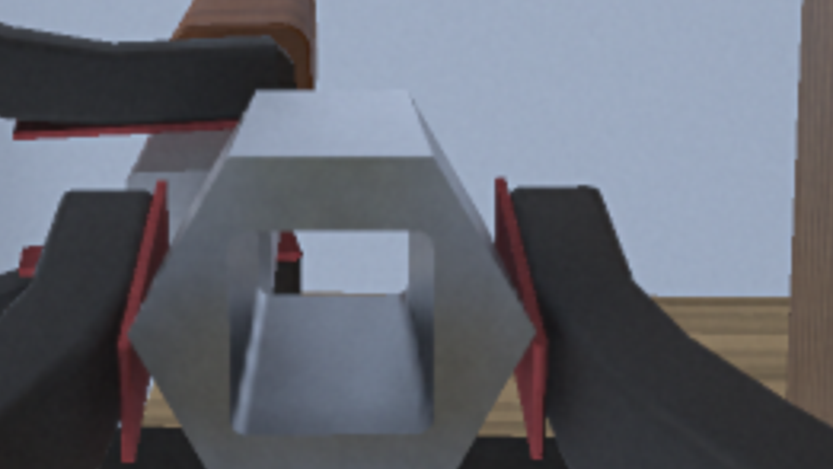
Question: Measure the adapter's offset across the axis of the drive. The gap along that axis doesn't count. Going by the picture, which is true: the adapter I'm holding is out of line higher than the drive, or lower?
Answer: higher
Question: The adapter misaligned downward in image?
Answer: No
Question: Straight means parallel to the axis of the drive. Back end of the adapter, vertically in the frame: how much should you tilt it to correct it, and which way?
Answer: 4°, down
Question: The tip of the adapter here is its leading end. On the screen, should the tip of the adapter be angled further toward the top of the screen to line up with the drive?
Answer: Yes
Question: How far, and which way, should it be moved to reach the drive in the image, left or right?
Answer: 12 mm left
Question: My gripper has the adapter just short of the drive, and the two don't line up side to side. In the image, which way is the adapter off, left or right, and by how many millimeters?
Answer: Right, 12 mm
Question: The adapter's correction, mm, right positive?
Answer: -12 mm
